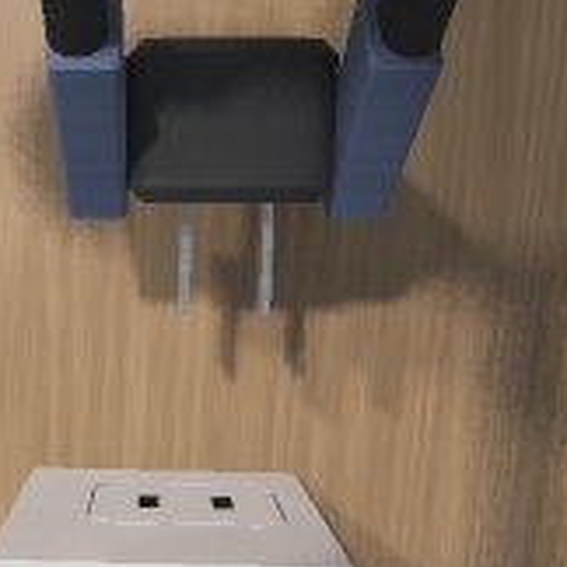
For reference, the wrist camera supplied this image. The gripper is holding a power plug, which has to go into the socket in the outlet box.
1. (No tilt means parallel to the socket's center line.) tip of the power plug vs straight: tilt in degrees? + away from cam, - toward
+6°
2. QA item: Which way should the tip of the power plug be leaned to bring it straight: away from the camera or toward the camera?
The tip should be leaned 6° toward the camera.
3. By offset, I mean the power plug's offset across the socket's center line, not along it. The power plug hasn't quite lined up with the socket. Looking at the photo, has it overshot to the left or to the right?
It has overshot to the right.
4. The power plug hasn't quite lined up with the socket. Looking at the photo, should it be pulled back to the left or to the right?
It should be pulled back to the left.
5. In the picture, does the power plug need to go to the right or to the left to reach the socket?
It needs to go to the left.
